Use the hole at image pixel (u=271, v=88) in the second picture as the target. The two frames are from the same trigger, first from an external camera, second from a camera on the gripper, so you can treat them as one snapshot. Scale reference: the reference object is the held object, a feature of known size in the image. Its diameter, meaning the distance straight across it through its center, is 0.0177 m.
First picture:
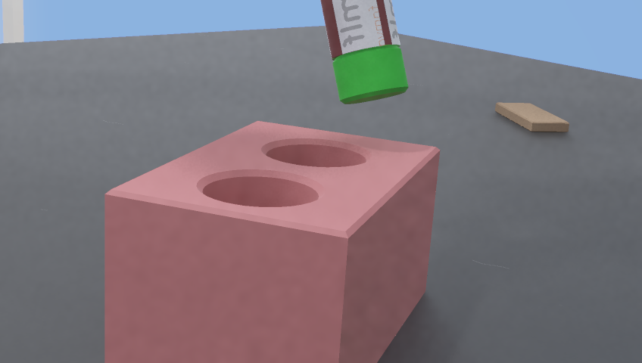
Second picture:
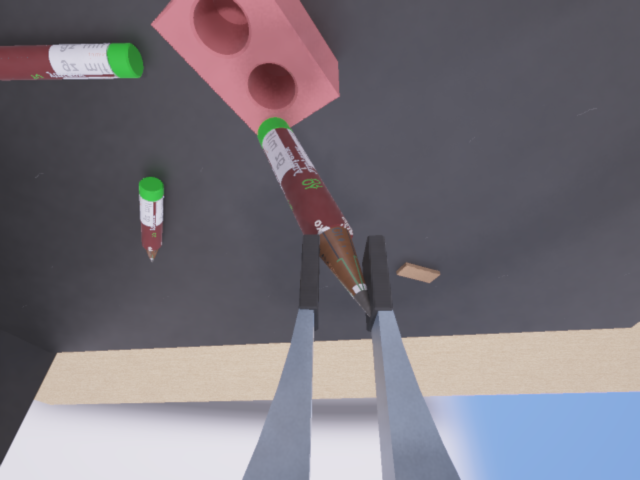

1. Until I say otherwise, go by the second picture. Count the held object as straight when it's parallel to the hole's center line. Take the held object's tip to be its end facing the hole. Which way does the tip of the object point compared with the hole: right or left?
Left
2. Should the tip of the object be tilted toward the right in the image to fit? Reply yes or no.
yes
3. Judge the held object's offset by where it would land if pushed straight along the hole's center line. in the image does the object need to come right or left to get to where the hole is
left
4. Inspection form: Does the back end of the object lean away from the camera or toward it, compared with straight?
The back end leans 9° toward the camera.
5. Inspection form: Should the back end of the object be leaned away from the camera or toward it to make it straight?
The back end should be leaned 9° away from the camera.
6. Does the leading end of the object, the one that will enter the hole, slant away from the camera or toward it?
away
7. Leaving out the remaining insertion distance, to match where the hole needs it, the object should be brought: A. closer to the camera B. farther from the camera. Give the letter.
A
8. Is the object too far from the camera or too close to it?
Too far from the camera, by 16.6 mm.
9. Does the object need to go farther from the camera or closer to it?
Closer to the camera, by 16.6 mm.
